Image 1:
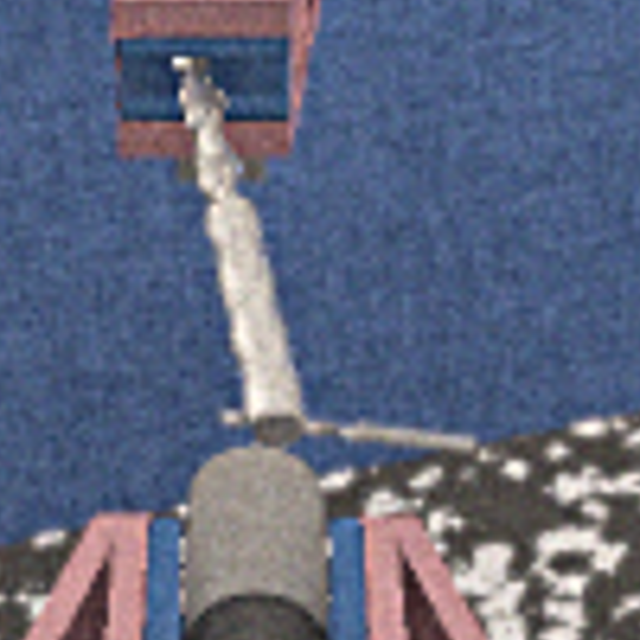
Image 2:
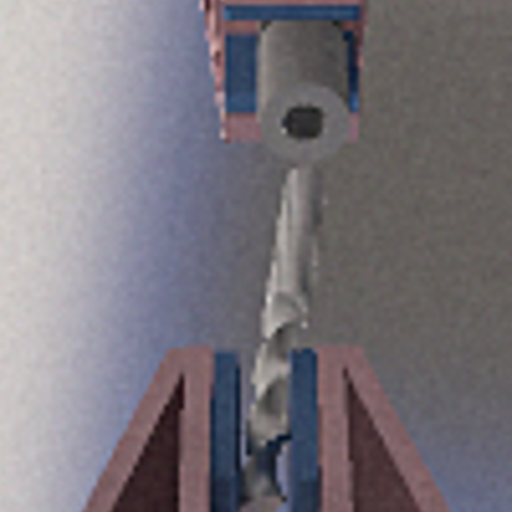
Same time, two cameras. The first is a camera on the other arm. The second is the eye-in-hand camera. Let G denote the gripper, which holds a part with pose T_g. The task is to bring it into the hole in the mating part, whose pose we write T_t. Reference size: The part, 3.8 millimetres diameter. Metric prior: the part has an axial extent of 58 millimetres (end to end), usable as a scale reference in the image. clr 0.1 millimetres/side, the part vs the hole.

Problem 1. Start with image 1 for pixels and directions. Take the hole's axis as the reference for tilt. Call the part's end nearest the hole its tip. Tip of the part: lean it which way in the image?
Left
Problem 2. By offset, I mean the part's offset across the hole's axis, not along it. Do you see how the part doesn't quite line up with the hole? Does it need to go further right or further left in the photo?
It needs to go further left.
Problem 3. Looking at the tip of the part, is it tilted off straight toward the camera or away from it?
Away
